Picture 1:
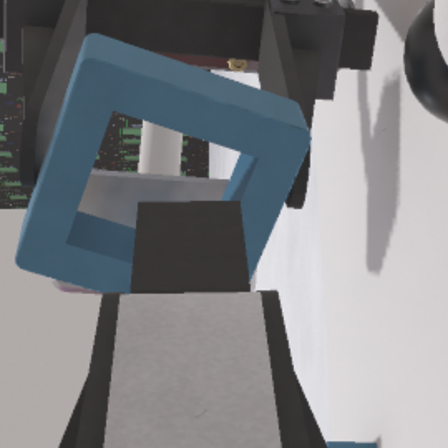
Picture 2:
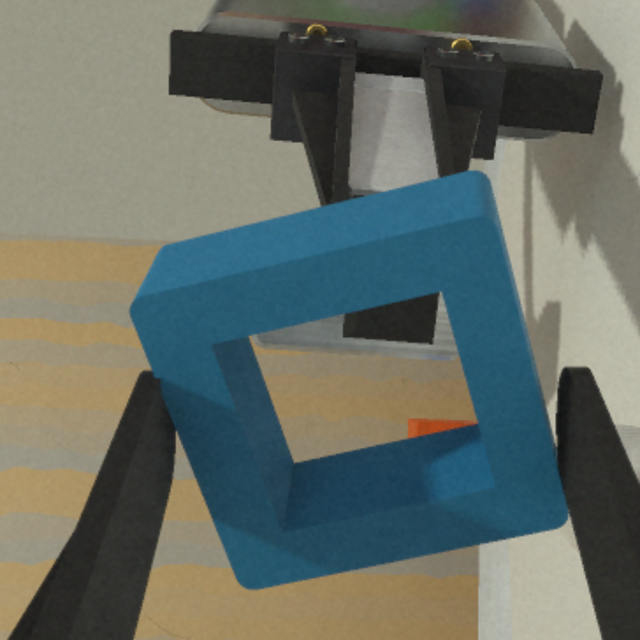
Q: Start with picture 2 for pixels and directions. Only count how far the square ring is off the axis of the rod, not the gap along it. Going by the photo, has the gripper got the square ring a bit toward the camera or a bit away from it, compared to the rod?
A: A bit toward the camera, 8 mm.
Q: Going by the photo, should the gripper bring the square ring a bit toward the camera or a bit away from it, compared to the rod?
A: A bit away from the camera, 8 mm.
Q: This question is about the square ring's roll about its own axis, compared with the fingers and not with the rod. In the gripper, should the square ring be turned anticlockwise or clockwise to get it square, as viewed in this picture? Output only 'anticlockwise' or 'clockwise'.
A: clockwise
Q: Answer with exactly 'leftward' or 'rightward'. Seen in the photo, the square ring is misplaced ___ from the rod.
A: leftward
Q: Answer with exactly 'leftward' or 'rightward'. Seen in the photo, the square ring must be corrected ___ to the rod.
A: rightward
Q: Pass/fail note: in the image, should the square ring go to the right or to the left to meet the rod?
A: To the right
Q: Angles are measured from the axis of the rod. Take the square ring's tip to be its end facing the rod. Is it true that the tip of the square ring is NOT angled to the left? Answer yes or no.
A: yes
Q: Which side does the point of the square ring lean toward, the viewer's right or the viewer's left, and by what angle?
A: The viewer's right, 2°
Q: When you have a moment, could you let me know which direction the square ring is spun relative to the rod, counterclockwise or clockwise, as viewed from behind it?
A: Counterclockwise
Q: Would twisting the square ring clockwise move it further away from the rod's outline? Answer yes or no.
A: No
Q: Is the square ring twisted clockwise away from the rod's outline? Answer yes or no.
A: No
